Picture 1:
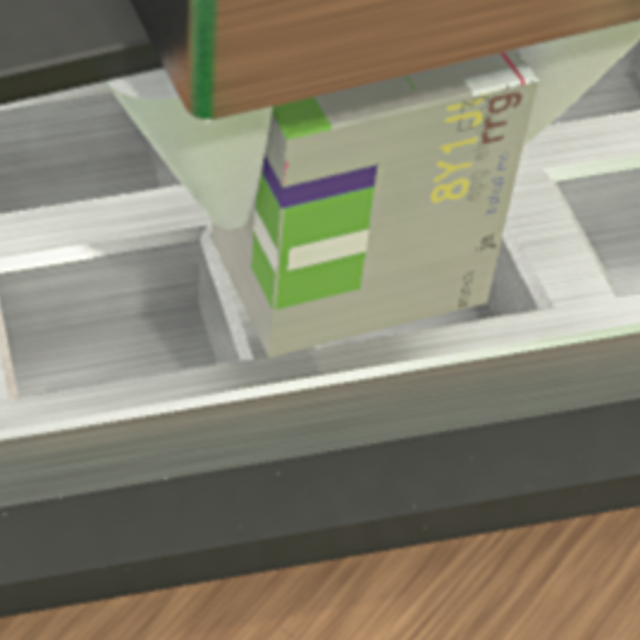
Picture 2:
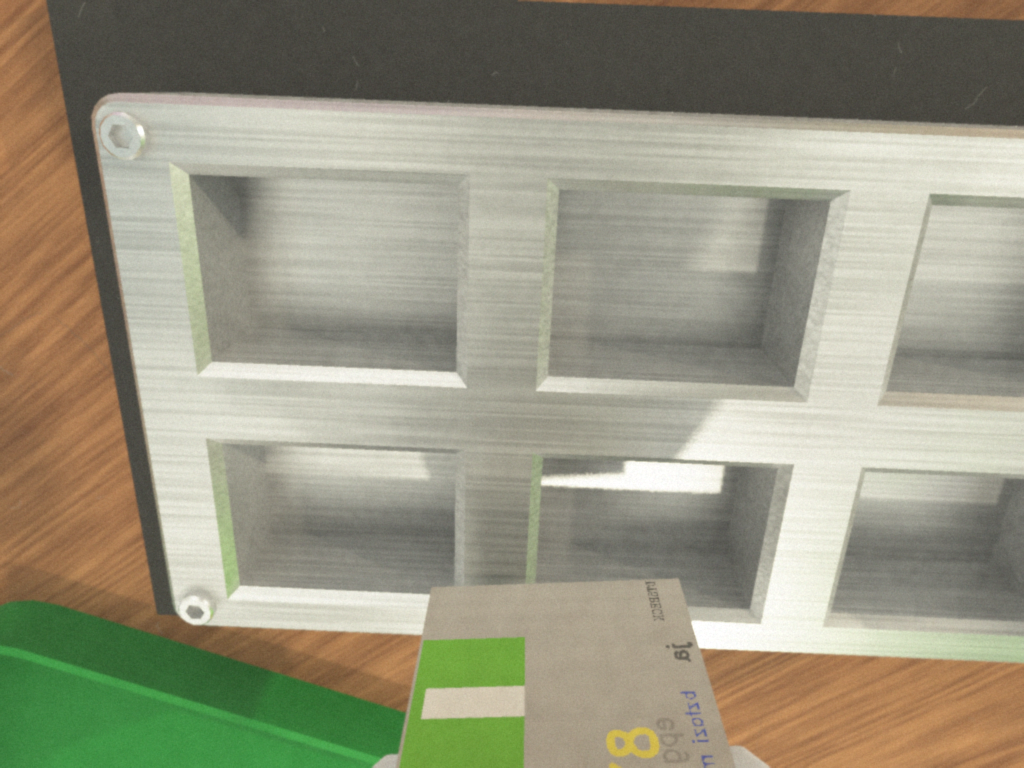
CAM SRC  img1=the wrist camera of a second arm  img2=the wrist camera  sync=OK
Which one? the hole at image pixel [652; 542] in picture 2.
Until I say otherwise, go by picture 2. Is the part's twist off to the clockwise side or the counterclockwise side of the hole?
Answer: counterclockwise

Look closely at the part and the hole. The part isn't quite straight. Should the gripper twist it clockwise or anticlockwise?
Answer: clockwise

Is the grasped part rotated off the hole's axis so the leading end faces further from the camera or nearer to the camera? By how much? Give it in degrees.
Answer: 0.0°

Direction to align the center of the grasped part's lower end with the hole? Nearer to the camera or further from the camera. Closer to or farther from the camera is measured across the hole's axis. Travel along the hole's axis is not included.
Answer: Nearer

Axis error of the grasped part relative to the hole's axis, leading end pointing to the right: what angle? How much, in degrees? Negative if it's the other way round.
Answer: 0.0

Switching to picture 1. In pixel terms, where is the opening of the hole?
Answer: (404, 260)

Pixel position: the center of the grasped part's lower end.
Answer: (344, 271)

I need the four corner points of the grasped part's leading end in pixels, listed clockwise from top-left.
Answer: (214, 240), (413, 192), (482, 303), (270, 356)

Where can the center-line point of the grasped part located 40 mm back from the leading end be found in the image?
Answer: (367, 95)

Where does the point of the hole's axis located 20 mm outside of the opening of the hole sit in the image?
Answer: (418, 182)

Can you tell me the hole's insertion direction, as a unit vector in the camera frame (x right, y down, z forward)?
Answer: [0.08, 0.68, 0.72]

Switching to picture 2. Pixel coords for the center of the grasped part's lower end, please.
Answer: (557, 651)

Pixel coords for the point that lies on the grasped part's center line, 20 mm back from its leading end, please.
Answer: (562, 757)

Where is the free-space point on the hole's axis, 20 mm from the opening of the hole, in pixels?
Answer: (673, 621)

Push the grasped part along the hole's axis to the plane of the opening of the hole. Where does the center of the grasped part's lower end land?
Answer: (554, 595)

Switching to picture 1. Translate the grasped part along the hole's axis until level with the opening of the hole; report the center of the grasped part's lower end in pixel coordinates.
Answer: (337, 324)
